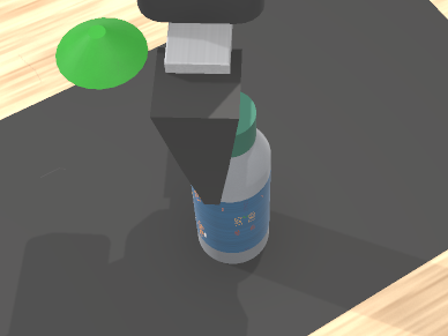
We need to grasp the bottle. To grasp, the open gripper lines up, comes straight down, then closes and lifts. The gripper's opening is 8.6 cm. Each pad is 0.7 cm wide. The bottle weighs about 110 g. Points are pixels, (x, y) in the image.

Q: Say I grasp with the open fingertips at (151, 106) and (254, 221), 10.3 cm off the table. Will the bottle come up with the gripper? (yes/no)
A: no
